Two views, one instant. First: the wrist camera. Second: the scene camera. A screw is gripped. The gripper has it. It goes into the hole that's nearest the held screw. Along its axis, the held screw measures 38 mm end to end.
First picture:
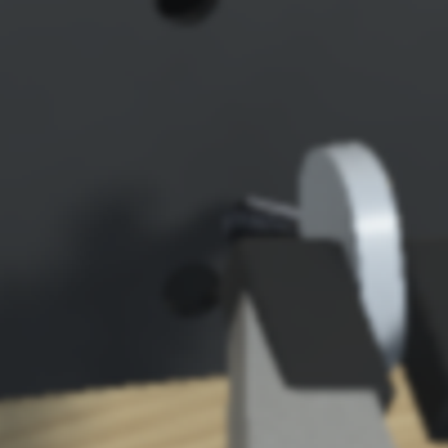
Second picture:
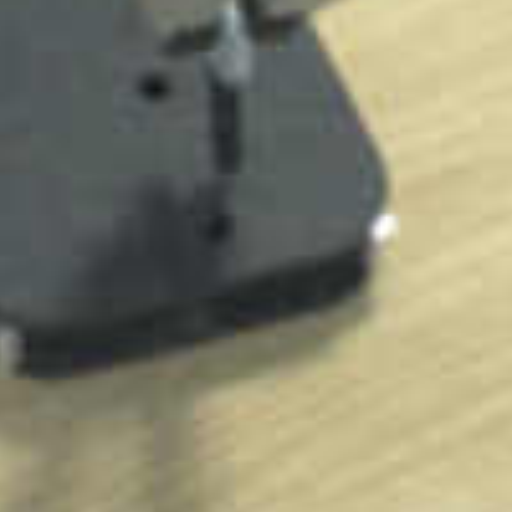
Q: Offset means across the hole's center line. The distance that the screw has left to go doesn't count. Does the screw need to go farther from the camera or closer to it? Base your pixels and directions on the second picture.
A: Closer to the camera, by 11.2 mm.

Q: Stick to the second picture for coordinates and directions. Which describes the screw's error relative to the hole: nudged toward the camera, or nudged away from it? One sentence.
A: It's nudged away from the camera.

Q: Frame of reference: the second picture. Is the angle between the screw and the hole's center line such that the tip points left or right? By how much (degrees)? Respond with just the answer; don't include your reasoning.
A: 6° right

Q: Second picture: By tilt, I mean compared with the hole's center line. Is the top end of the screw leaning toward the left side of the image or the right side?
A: Left side

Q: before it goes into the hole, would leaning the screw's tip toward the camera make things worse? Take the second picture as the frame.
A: yes

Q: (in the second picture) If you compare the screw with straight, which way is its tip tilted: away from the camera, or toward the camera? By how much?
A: Toward the camera, 15 degrees
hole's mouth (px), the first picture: [193, 291]
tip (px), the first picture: [250, 222]
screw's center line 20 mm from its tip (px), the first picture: [311, 247]
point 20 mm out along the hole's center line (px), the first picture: [244, 372]
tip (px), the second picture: [227, 164]
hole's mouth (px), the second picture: [217, 224]
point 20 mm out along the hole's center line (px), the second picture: [223, 159]
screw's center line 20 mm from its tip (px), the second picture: [223, 78]
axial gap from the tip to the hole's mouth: 4.2 mm
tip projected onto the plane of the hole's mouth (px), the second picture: [226, 178]
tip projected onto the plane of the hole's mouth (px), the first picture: [239, 208]

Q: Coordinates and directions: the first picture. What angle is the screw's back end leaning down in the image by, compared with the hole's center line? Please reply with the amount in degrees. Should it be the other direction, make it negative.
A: -16

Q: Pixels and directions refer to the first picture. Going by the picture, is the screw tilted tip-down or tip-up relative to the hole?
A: tip-down

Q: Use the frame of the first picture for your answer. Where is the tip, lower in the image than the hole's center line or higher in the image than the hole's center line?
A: higher

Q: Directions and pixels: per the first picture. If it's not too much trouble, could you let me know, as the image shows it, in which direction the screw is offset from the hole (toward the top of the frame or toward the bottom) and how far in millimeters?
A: Toward the top of the frame, 10.5 mm
